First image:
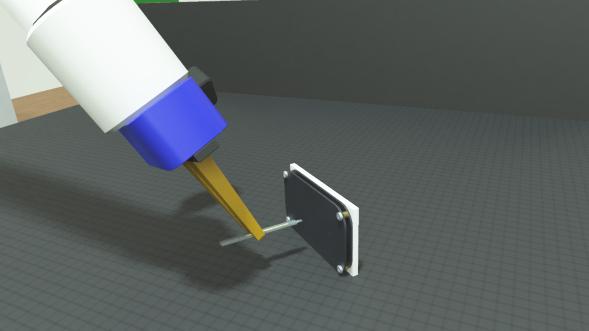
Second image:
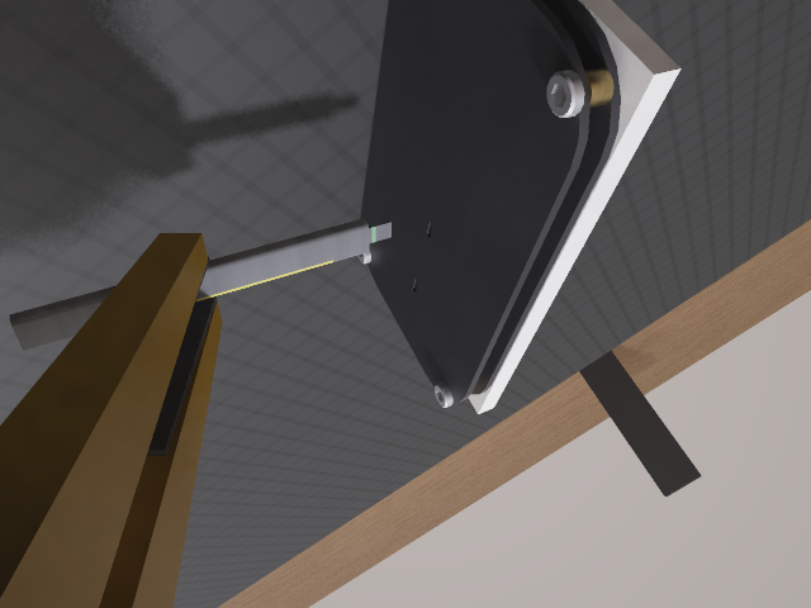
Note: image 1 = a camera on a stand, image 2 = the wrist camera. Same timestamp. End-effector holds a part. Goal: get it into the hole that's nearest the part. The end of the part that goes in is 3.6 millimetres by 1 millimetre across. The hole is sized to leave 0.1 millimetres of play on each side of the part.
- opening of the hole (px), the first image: [316, 221]
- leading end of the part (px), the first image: [301, 220]
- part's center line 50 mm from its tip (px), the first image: [243, 237]
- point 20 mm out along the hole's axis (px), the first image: [294, 228]
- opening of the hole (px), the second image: [429, 230]
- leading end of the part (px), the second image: [390, 228]
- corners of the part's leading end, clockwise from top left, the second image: [389, 219], [391, 222], [391, 237], [389, 234]
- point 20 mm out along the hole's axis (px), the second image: [342, 256]
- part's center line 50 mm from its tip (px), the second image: [129, 301]
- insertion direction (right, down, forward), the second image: [0.89, -0.29, 0.36]
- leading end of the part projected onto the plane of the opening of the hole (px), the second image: [437, 215]
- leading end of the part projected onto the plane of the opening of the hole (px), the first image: [312, 216]
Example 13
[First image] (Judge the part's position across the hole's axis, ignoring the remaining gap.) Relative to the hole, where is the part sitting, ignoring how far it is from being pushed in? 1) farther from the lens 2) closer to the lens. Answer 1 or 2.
1
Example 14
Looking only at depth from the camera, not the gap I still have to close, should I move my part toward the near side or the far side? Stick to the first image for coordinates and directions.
Toward the near side.
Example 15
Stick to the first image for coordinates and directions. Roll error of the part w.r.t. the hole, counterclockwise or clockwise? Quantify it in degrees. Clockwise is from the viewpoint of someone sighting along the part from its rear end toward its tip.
Hard to tell from this view: probably between 12° counterclockwise and 45° counterclockwise. I'd look again from closer, or from another side.
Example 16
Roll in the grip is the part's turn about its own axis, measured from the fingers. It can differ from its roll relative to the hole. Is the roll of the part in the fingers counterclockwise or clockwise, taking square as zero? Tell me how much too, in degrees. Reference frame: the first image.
Can't tell exactly from this view: somewhere between 18° clockwise and 15° counterclockwise. A closer look or another angle would help.
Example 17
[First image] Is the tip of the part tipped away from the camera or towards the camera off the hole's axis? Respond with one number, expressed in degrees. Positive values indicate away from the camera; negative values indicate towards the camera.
0
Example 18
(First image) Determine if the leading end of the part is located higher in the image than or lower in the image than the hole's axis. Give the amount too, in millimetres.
higher, 4 mm
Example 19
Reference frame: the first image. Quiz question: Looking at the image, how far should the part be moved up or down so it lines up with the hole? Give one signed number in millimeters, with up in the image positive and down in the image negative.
-4 mm
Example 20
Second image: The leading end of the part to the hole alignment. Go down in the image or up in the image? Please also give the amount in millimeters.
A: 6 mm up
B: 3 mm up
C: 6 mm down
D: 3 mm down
D
